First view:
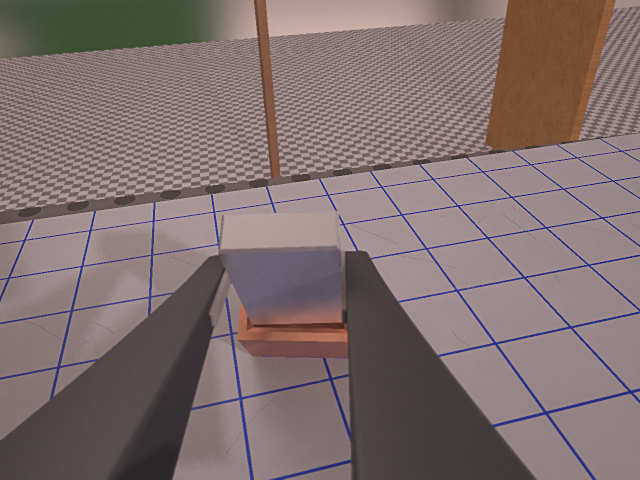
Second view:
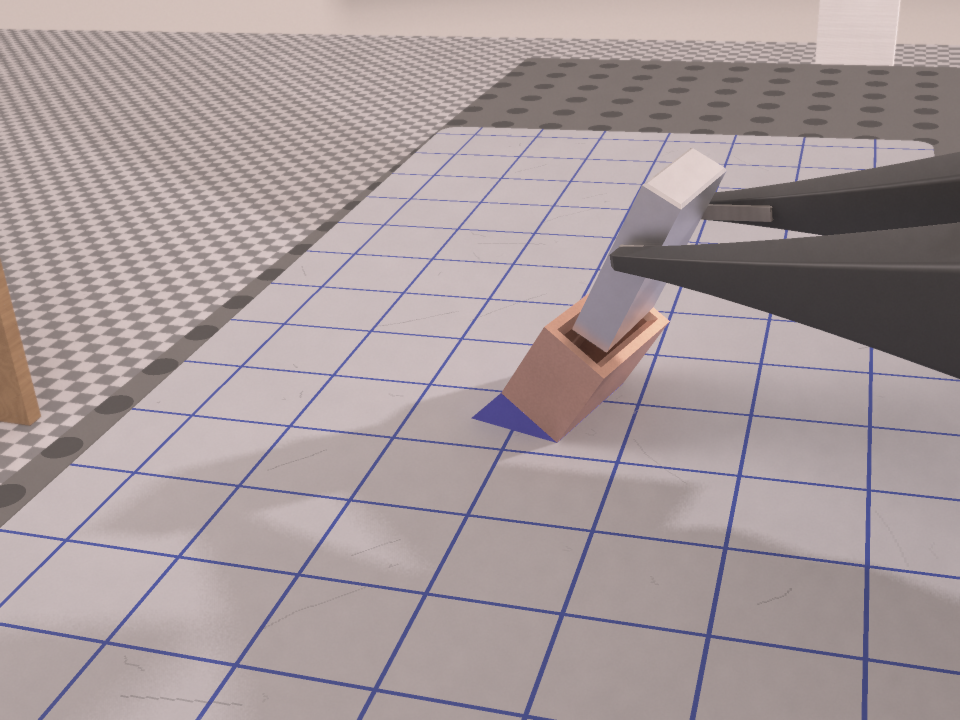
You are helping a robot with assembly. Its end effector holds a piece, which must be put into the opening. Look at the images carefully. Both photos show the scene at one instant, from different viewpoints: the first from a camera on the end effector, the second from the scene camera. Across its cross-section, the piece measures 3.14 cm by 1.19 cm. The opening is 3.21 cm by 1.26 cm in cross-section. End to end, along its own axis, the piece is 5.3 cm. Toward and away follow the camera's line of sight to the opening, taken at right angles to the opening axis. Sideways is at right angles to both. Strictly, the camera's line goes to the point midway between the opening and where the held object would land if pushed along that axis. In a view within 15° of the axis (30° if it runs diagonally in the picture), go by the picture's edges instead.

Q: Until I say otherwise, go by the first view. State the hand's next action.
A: Swing the piece's back end 2° left and 6° to the near side, pivoting on its tip. Twist it 2° clockwise, as seen from its back end. Then guide it straight in.
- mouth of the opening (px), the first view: [298, 309]
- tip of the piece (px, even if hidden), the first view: [298, 308]
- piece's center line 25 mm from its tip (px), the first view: [290, 276]
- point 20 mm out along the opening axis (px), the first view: [292, 291]
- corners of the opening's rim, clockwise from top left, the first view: [255, 291], [344, 292], [344, 327], [252, 326]
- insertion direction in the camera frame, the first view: [0.06, 0.40, 0.92]
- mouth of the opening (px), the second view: [609, 323]
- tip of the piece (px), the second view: [612, 320]
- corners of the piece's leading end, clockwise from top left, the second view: [574, 331], [620, 291], [648, 309], [604, 351]
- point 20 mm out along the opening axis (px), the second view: [642, 277]
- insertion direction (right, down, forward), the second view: [-0.39, 0.64, 0.66]
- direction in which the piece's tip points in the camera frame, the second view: [-0.30, 0.71, 0.64]
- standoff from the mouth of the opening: 2 mm
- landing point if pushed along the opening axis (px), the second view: [609, 324]
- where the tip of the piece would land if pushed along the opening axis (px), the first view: [298, 309]
